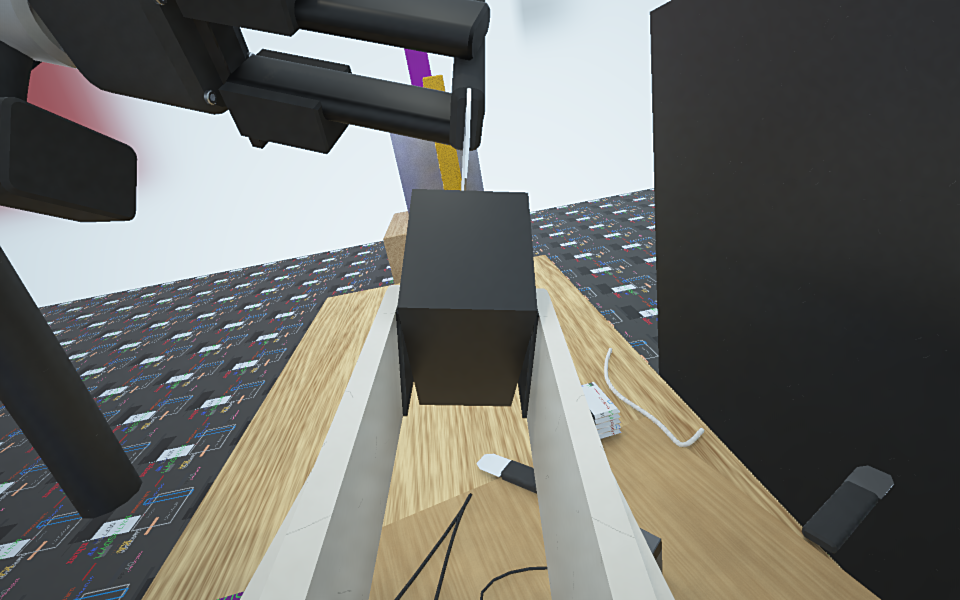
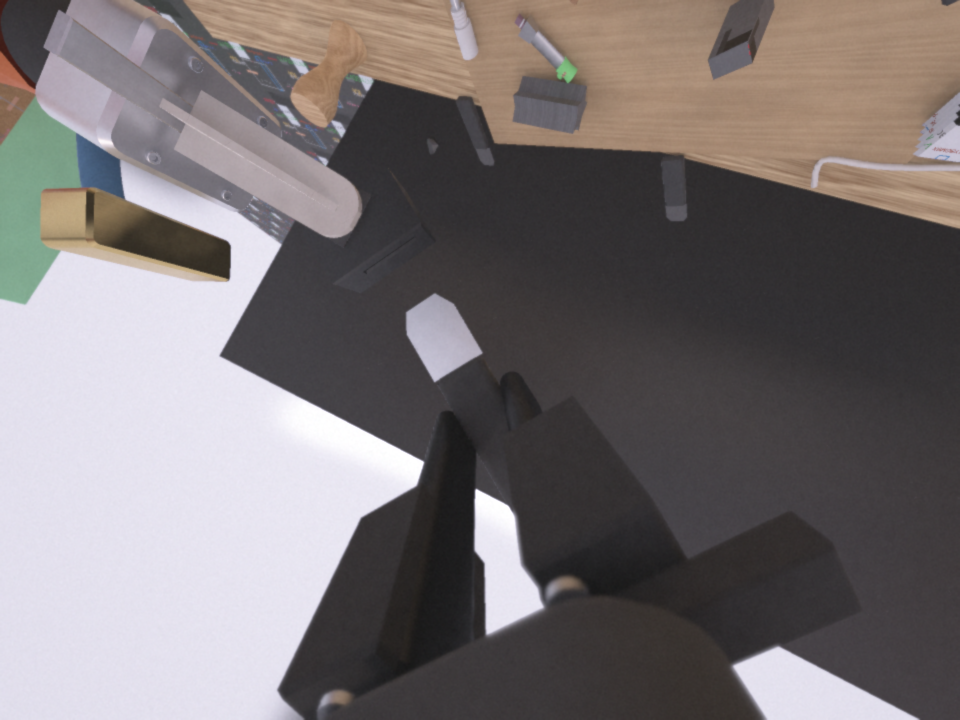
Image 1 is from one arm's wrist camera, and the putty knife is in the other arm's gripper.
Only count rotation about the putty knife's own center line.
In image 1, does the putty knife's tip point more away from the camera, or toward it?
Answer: toward
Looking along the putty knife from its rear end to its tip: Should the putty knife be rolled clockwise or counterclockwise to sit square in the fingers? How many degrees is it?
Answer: 3° clockwise
